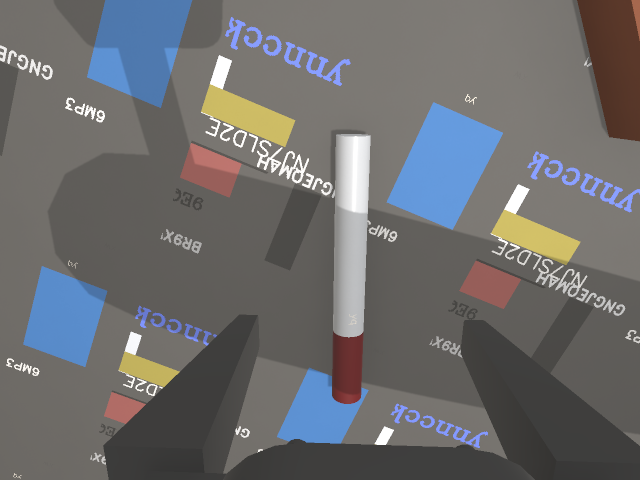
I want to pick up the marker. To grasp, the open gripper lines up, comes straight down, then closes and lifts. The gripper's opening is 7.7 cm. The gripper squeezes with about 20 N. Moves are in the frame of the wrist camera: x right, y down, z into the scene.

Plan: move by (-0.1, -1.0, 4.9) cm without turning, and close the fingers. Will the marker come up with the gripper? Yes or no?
No

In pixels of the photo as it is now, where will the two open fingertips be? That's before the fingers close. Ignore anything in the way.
(271, 290) and (429, 293)
